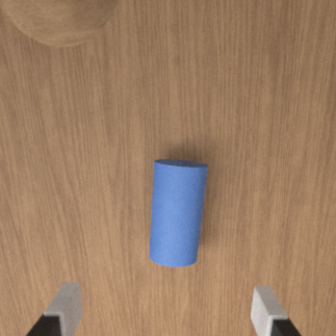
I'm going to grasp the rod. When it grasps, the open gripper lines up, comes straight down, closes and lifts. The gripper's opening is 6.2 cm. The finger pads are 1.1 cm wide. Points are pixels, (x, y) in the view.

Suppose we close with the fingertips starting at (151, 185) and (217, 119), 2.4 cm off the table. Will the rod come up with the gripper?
No
